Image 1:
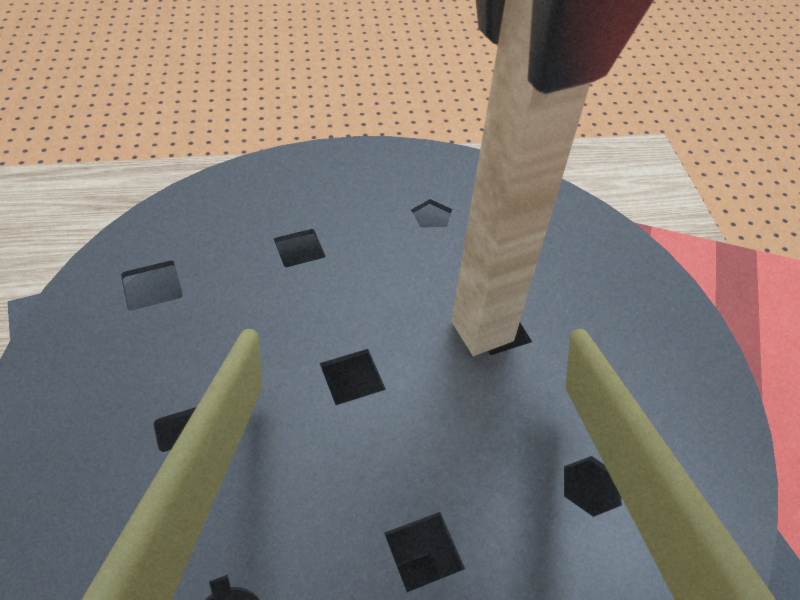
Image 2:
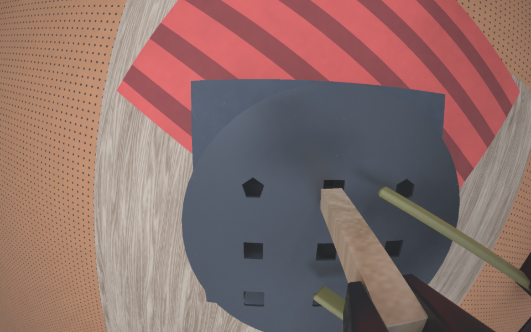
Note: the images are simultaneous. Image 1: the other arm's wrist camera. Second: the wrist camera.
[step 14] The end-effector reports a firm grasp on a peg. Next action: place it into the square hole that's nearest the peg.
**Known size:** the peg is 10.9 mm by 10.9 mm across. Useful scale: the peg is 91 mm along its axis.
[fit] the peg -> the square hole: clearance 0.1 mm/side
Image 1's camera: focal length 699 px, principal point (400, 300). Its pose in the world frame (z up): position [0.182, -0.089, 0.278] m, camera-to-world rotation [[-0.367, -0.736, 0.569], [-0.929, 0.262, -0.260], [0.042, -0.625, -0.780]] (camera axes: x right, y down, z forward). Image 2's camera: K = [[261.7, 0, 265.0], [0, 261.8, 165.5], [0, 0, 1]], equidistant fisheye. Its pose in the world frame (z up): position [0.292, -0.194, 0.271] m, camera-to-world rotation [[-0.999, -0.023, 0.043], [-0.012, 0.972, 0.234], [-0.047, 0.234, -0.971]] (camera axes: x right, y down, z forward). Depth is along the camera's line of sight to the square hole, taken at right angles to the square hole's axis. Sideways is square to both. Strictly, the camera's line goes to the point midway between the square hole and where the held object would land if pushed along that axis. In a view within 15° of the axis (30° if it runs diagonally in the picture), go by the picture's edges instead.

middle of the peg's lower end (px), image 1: (482, 331)
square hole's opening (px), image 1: (500, 330)
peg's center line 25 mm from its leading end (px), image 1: (498, 260)
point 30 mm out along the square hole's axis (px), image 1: (523, 243)
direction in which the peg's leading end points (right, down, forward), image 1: [-0.04, 0.62, 0.78]
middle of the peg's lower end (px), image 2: (330, 198)
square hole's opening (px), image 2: (333, 190)
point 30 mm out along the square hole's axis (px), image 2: (348, 213)
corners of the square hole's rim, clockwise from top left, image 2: (323, 179), (345, 180), (342, 200), (322, 200)
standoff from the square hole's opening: 0.02 cm
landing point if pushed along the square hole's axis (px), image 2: (330, 198)
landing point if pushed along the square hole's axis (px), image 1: (482, 332)
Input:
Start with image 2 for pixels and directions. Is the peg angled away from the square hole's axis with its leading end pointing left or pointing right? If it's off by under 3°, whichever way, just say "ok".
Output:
ok
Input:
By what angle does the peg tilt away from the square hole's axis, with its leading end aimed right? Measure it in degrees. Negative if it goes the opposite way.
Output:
0
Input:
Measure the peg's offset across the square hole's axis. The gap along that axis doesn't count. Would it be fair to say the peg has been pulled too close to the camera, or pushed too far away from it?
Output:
pushed
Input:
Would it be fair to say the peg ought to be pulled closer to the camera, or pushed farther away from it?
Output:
pulled
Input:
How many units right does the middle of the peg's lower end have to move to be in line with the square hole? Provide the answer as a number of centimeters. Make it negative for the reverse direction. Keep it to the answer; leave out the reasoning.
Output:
0.33
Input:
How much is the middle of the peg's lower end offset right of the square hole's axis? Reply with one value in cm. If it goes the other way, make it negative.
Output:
-0.33
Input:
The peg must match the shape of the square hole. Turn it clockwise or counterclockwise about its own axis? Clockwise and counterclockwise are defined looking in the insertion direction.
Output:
clockwise
